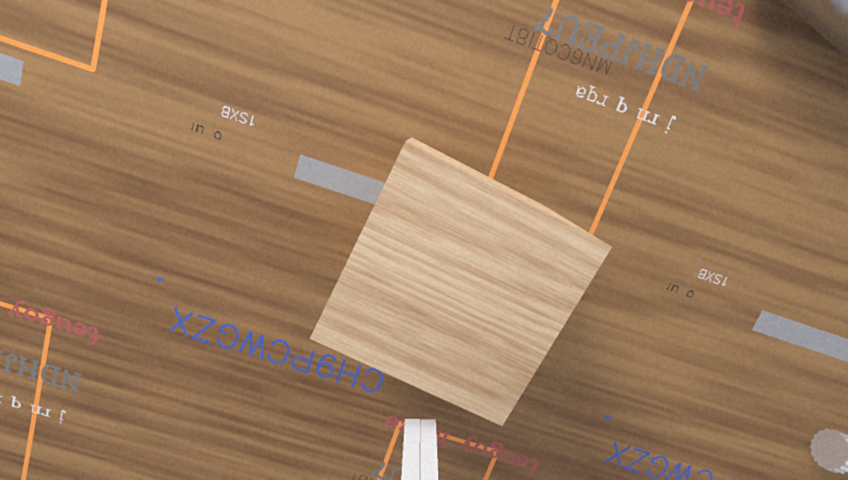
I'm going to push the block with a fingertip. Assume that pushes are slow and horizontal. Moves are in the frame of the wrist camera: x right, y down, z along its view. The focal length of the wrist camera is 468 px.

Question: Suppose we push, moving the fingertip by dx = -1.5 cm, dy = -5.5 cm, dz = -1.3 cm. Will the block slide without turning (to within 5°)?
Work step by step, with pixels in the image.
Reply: The push goes from [420, 451] to [357, 242].
In the image, it goes mostly up.
The center of mass is at [450, 260]. Projected to the push's height, it's at [454, 281].
The push's line passes left of the center of mass.
Pushing up, left of the center of mass, turns it clockwise.
Answer: No
